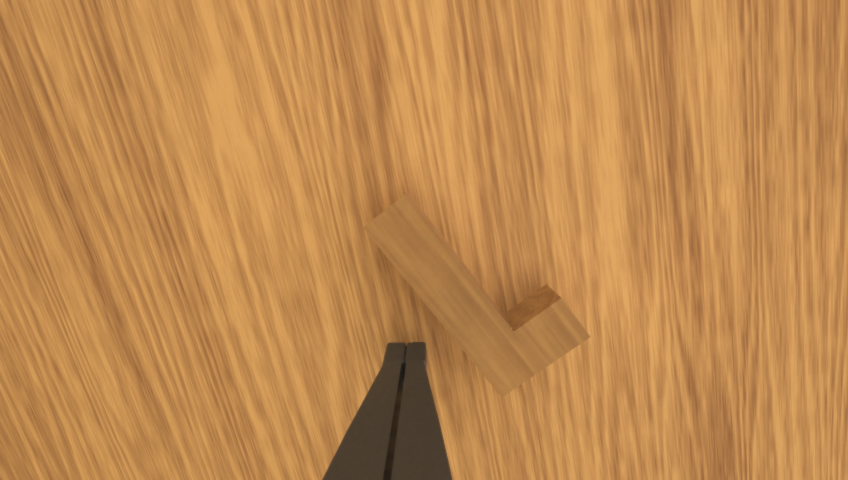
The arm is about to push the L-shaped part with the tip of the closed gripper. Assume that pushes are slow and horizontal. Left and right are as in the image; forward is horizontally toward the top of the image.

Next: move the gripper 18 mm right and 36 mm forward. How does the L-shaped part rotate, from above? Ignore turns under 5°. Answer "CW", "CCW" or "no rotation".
CW
